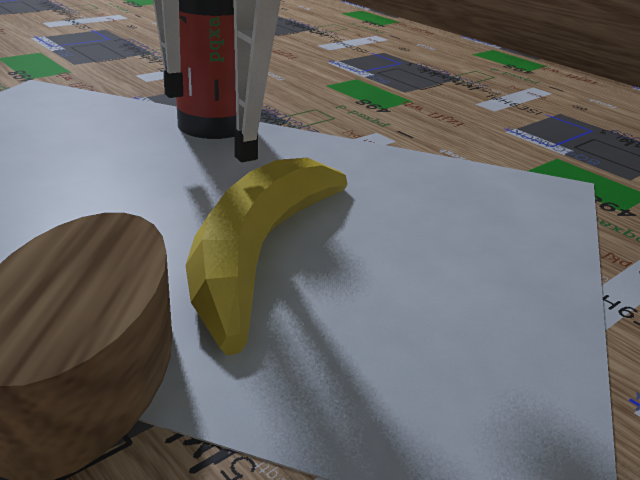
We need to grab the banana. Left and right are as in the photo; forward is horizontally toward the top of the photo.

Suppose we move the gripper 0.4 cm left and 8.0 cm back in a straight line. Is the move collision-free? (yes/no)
yes
